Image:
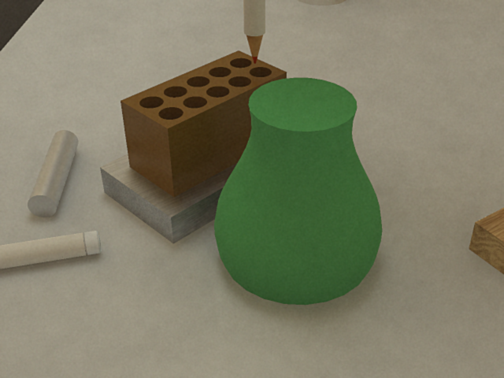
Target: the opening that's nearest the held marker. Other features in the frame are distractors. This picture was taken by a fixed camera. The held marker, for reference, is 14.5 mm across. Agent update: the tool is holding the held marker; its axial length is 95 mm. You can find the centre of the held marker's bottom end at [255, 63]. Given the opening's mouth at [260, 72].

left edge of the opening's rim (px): [249, 72]
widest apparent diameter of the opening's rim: 22 px
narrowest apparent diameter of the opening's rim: 10 px
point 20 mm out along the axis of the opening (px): [260, 45]
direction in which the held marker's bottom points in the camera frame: [0.01, 0.82, 0.57]
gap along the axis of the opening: 6.1 mm
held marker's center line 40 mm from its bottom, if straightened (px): [254, 7]
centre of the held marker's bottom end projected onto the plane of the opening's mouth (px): [255, 71]

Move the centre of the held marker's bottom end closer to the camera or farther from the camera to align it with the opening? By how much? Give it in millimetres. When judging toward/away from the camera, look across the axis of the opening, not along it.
closer, 1.4 mm

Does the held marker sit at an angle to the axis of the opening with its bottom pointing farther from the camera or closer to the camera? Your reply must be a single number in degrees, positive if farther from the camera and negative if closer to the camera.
-2

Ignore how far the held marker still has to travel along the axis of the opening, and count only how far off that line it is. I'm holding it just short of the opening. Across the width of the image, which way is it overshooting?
To the left.
